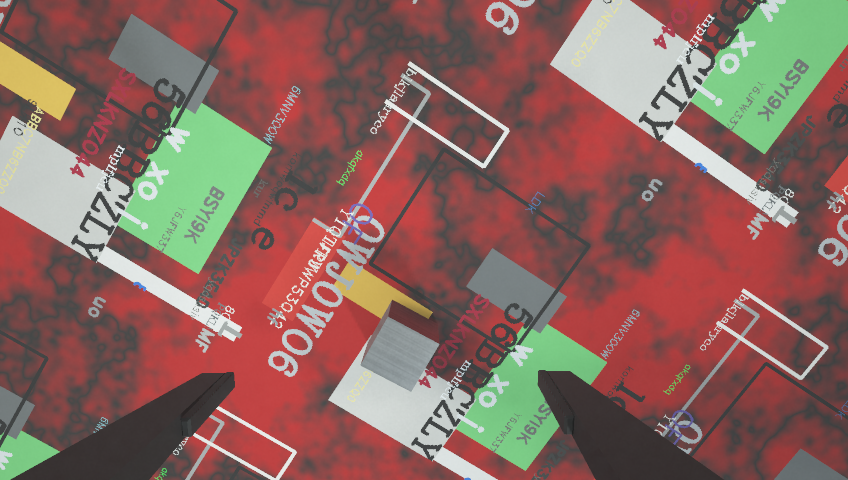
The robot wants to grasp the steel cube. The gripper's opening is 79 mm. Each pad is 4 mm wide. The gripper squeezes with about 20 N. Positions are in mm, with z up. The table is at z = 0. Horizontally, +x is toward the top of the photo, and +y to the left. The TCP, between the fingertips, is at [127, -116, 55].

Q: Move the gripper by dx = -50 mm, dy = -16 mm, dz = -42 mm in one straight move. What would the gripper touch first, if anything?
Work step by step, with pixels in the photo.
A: Path of the gripper's tip: [386, 378] to [441, 451]
Height above the table: 55 mm to 14 mm
Nothing is in the way.
Answer: Nothing

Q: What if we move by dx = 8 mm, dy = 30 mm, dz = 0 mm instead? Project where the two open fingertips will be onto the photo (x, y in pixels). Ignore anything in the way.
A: [116, 350] and [421, 348]

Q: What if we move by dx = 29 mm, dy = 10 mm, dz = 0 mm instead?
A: [188, 271] and [502, 269]

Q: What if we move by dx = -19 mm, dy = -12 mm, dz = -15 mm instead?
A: [300, 415] and [562, 413]

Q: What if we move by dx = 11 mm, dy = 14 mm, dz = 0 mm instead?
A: [178, 337] and [485, 336]

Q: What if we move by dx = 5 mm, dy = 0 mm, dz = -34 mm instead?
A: [277, 318] and [511, 317]
